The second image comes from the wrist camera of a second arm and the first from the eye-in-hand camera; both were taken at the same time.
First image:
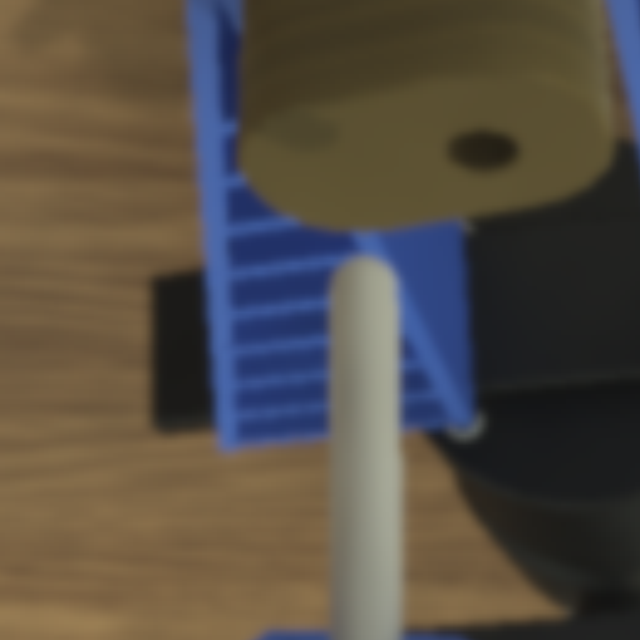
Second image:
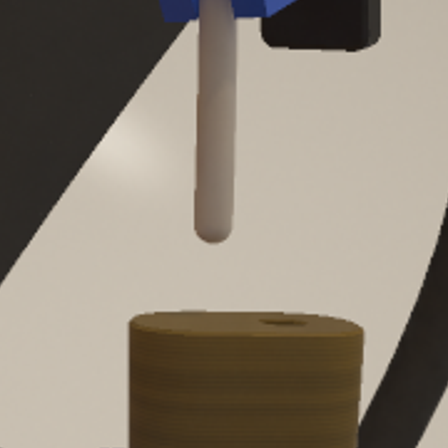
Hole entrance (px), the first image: [481, 153]

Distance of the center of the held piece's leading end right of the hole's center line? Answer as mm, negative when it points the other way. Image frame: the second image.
-9.1

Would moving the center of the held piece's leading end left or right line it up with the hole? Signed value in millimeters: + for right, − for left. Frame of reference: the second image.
9.1
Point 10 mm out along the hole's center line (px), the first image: [485, 265]
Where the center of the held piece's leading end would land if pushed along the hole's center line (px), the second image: [211, 318]
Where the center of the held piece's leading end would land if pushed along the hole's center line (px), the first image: [363, 154]

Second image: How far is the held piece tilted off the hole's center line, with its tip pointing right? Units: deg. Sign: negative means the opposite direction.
-1

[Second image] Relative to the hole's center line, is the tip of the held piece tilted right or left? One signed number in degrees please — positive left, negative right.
1
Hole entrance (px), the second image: [282, 322]
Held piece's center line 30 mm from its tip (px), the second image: [218, 14]
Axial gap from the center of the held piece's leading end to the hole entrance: 9.6 mm
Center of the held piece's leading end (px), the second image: [212, 243]
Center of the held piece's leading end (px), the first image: [363, 261]
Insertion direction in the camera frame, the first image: [0.05, -0.96, 0.27]

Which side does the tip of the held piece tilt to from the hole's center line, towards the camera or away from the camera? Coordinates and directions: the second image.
Towards

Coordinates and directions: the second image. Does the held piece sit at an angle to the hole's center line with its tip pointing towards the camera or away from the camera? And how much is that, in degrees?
Towards, 2 degrees
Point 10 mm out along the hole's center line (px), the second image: [285, 243]
